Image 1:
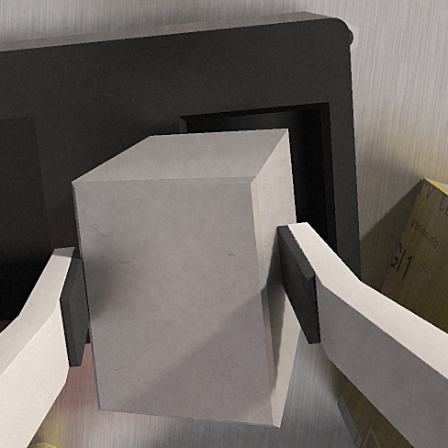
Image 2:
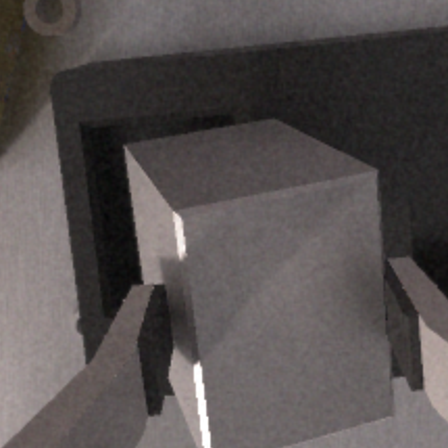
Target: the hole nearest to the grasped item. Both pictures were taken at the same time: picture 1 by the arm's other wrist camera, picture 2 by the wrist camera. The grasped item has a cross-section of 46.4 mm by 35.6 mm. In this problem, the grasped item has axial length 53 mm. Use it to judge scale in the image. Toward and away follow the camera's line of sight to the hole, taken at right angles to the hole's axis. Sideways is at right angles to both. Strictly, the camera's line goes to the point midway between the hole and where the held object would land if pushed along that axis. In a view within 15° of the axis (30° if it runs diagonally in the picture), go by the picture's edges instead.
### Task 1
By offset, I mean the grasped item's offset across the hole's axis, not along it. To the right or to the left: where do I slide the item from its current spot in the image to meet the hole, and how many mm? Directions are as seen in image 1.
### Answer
To the right, 10.4 mm
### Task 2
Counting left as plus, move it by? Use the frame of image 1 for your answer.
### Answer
-10.4 mm
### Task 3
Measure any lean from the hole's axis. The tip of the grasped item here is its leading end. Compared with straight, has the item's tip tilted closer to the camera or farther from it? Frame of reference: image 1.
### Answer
Farther from the camera.
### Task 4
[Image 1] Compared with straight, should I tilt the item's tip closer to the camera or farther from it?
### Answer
Closer to the camera.
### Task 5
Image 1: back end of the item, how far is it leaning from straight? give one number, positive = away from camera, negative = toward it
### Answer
-9°
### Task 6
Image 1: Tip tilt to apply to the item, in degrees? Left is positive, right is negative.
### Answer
+15°
